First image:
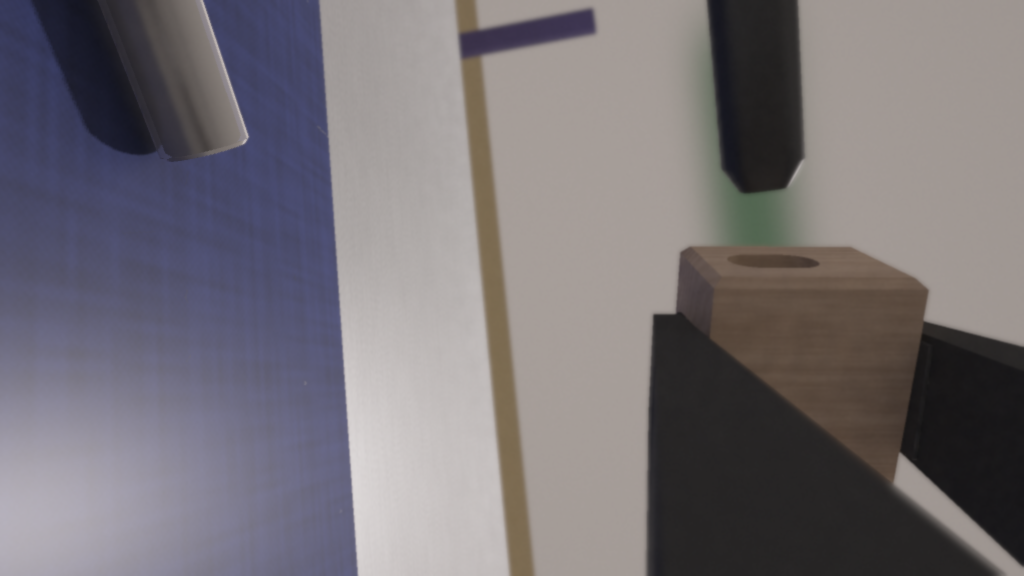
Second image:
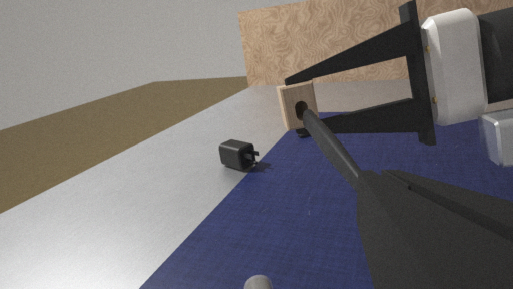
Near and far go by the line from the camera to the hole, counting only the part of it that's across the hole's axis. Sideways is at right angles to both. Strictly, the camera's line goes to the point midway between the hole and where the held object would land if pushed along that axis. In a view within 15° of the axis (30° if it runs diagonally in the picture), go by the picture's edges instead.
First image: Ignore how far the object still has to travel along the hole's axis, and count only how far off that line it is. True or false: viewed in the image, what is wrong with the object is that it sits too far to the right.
False

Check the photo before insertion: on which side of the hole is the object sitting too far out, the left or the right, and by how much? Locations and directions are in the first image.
The left, 2.4 mm

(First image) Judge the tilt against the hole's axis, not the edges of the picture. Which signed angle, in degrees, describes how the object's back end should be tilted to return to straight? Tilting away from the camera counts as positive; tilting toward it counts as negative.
+6°

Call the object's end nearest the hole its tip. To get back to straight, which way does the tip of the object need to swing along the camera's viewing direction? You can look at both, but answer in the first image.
Toward the camera

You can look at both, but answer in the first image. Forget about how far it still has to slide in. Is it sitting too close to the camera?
Yes

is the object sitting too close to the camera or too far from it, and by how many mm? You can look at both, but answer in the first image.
too close to the camera, 2.0 mm

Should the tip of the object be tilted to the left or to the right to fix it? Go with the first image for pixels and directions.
The tip should be tilted to the left.

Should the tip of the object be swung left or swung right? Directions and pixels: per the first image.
It should be swung left.

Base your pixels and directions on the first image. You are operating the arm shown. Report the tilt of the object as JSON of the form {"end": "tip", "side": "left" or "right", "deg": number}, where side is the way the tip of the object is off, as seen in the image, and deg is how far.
{"end": "tip", "side": "right", "deg": 9}
